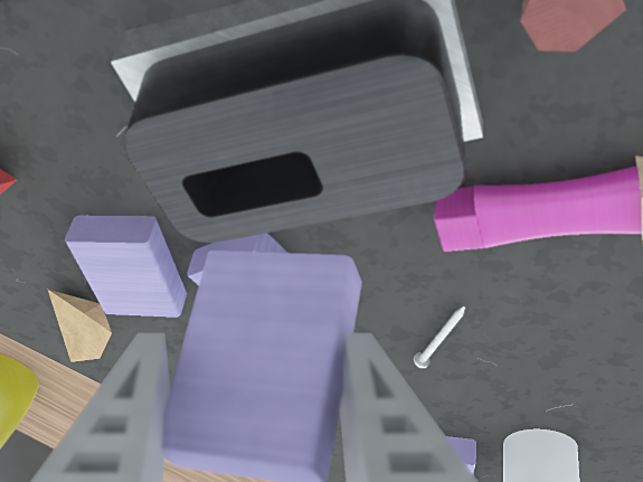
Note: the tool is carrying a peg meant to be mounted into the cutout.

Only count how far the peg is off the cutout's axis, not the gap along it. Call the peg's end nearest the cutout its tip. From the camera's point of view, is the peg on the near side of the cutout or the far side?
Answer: The near side.
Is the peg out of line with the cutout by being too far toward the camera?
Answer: Yes
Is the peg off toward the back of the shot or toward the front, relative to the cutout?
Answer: Toward the front
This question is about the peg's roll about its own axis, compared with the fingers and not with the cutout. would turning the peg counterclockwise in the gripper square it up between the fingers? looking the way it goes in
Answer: no
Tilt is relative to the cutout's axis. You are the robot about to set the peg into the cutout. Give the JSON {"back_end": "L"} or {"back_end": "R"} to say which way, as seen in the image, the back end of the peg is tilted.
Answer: {"back_end": "L"}
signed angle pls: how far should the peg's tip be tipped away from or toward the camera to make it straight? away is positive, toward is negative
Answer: +13°
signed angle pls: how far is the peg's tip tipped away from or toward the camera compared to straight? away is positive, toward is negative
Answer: -13°
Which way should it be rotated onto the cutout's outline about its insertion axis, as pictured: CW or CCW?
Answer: CCW
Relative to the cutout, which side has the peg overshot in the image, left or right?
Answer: Right
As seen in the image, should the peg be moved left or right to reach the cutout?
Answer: Left
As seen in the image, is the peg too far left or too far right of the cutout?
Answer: Too far right
